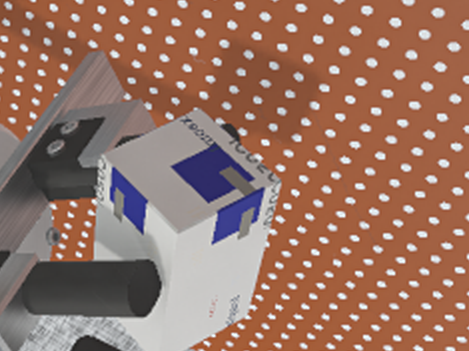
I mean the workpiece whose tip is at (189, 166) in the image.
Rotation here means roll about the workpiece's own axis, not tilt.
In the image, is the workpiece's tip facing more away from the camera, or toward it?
toward

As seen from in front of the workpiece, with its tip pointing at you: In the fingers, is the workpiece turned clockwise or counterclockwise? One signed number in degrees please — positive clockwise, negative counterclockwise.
29
